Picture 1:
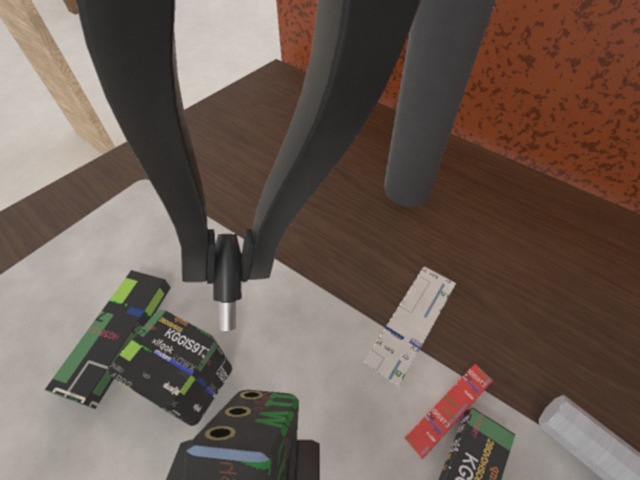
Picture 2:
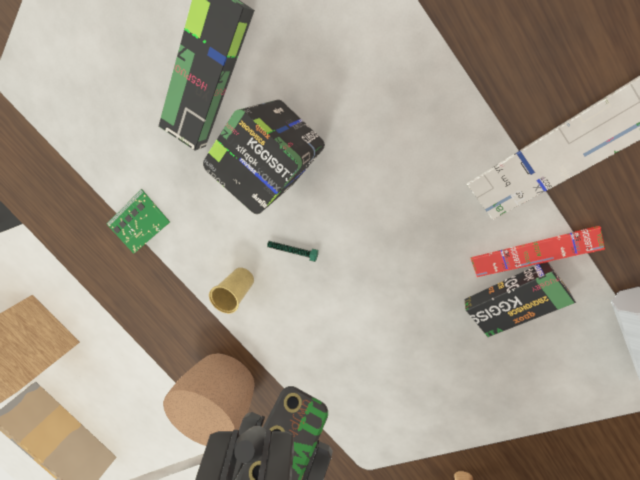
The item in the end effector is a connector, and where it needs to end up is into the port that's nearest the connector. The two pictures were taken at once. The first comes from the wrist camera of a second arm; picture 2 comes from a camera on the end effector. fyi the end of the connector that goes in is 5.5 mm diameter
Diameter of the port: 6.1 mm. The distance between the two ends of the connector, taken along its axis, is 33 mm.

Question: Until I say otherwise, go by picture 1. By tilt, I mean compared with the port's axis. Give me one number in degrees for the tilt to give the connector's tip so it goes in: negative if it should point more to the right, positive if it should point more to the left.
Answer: +4°
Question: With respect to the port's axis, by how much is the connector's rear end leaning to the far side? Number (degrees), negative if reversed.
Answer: -6
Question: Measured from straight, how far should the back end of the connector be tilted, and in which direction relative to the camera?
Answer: 6°, away from the camera
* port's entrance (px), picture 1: (238, 411)
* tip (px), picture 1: (227, 330)
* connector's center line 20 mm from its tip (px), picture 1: (227, 272)
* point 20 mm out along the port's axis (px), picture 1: (242, 351)
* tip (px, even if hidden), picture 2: (261, 435)
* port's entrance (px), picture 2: (276, 436)
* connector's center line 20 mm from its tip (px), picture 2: (252, 444)
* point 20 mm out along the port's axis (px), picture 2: (274, 437)
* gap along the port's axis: 26.7 mm
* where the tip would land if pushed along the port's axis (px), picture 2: (265, 433)
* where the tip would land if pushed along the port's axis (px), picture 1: (222, 411)
